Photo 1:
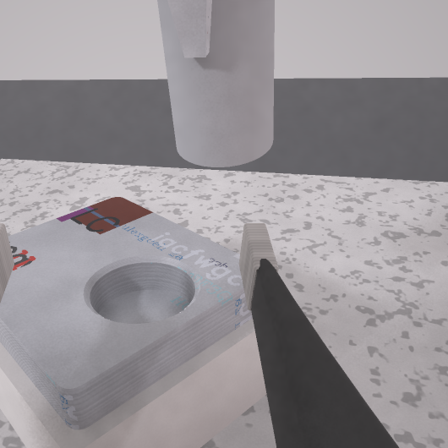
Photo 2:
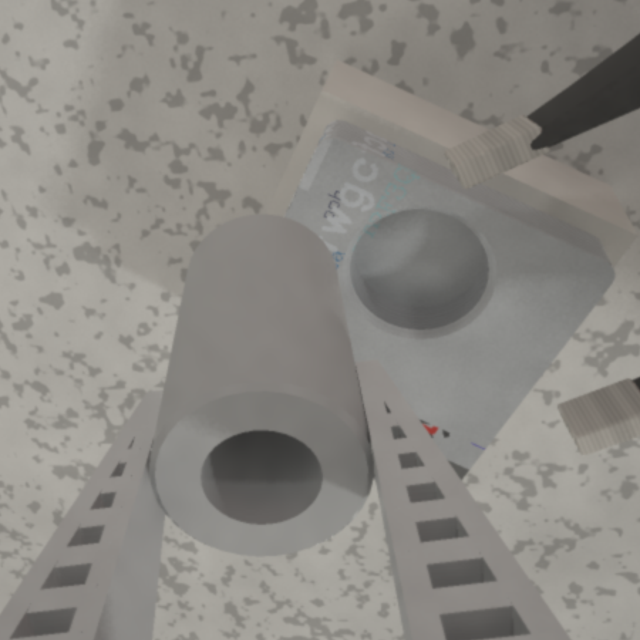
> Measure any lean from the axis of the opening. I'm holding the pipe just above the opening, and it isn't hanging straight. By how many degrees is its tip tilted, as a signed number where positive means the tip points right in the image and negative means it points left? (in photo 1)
4°
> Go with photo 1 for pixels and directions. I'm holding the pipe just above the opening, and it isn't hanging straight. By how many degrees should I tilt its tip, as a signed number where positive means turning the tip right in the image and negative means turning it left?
-4°
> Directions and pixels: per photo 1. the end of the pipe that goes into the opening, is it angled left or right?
right
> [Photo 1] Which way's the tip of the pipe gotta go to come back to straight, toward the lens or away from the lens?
Toward
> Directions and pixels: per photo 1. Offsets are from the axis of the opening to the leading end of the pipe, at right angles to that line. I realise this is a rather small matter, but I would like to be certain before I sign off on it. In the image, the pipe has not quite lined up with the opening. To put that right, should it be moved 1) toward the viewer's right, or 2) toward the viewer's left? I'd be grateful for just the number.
2
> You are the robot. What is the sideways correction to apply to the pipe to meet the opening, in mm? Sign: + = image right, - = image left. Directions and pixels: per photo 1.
-32.7 mm
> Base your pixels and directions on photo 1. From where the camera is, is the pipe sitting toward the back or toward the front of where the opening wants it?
back
